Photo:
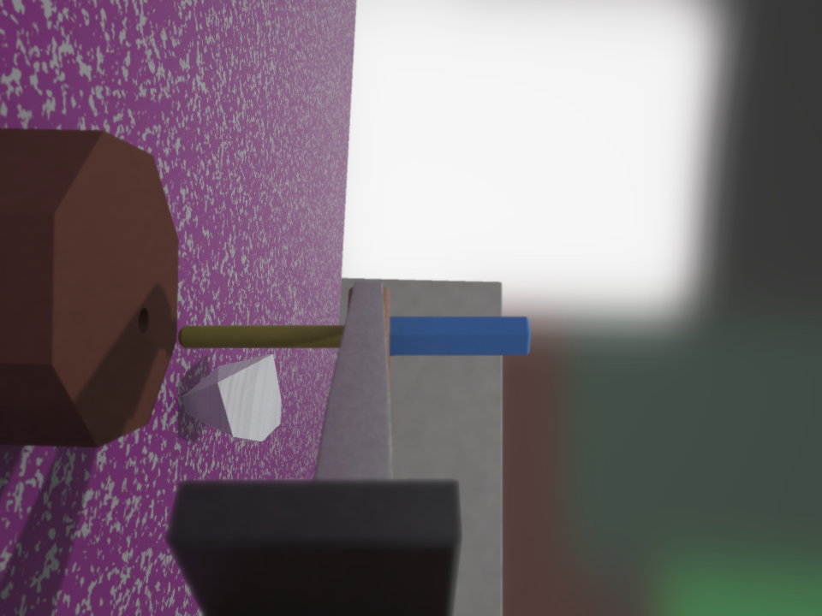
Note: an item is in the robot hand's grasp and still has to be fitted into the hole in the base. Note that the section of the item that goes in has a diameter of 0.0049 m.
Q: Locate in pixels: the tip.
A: [180, 336]

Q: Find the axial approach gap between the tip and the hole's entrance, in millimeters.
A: 6.7 mm

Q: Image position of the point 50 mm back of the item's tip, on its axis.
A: [417, 336]

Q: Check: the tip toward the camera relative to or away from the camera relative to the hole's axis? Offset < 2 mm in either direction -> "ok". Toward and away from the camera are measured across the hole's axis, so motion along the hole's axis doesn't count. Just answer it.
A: away

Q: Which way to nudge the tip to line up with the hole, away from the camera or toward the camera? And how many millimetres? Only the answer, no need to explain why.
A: toward, 3.2 mm

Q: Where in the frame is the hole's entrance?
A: [143, 320]

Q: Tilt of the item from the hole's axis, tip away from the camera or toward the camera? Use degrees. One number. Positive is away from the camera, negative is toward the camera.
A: -2

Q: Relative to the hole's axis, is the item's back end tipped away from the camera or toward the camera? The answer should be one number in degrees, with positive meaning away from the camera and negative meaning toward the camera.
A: 2

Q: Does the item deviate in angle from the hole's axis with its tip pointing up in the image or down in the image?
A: down

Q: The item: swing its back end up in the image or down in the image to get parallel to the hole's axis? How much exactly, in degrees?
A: down, 2°

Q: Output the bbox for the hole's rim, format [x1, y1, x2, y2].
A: [138, 307, 148, 333]

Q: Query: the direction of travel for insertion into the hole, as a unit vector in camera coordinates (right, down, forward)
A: [-1.00, -0.03, 0.02]

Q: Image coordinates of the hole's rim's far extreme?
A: [148, 320]

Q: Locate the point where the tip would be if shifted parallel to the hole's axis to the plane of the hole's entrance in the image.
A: [149, 336]

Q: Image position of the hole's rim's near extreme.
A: [138, 320]

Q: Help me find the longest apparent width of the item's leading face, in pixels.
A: 15 px

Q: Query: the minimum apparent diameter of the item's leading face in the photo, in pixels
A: 5 px

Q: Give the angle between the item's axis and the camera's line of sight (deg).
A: 73°
